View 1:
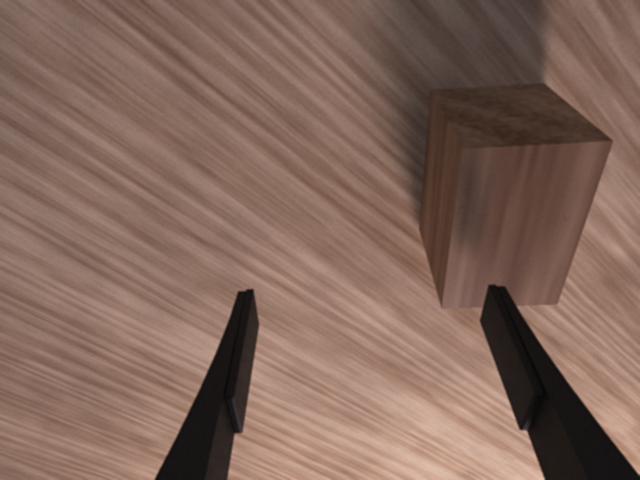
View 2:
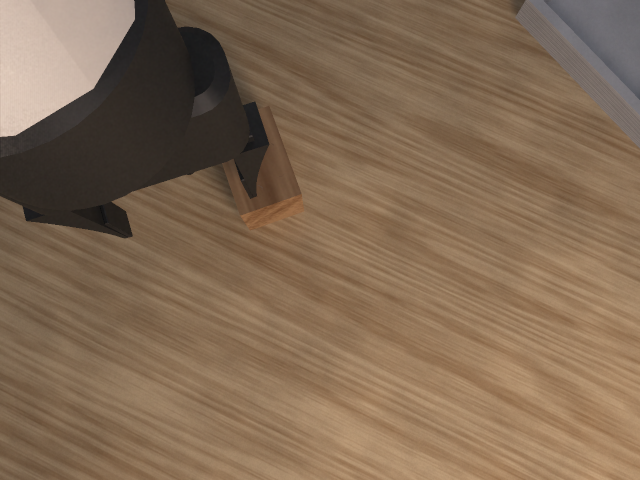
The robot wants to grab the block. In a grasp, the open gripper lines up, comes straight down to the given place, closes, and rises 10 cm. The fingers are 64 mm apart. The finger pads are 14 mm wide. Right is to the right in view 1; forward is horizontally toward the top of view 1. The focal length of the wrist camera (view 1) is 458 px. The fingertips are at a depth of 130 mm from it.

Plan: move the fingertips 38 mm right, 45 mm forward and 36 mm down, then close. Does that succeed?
Yes.

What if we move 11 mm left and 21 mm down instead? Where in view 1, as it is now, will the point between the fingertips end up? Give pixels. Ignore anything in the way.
[328, 257]

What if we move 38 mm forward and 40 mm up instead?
[402, 311]

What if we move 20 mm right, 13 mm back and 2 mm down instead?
[433, 330]

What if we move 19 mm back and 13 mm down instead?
[362, 316]
